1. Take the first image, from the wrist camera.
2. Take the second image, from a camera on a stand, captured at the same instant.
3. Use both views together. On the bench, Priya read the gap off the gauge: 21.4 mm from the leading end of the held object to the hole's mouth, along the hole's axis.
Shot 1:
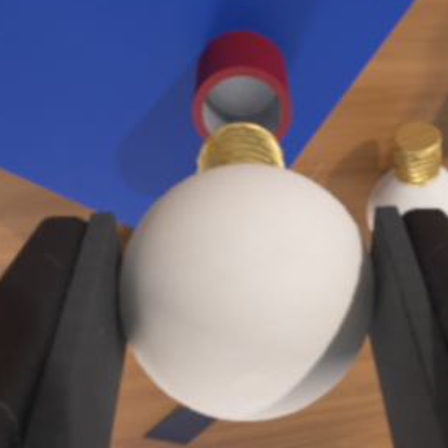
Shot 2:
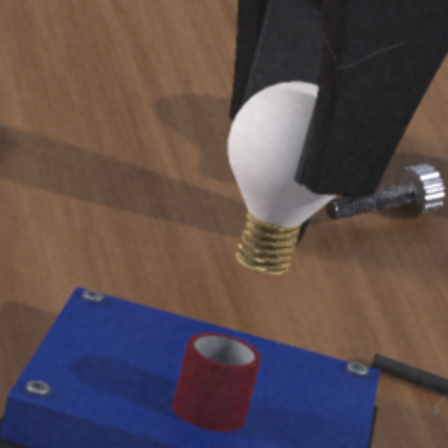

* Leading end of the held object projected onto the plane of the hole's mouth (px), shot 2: x=239, y=349
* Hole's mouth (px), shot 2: x=224, y=350
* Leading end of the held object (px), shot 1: x=240, y=158
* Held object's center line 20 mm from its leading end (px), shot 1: x=245, y=246
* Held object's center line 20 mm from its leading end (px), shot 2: x=284, y=180
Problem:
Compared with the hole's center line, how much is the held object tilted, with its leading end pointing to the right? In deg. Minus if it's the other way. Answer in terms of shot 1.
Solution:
-1
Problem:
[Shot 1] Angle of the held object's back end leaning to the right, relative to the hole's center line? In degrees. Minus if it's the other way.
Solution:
1
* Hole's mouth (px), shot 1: x=242, y=113
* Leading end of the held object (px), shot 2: x=261, y=263
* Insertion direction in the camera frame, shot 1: [-0.05, -0.61, 0.79]
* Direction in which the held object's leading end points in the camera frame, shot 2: [-0.16, 0.89, 0.42]
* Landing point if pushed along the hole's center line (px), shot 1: x=239, y=91
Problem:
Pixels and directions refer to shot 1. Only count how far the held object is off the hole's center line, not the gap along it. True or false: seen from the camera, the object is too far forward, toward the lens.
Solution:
True
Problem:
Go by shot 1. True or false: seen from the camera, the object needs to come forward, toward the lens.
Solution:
False
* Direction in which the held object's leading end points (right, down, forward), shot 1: [-0.07, -0.61, 0.79]
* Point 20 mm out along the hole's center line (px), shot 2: x=244, y=269
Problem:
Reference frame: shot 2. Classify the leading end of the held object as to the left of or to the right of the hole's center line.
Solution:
Right
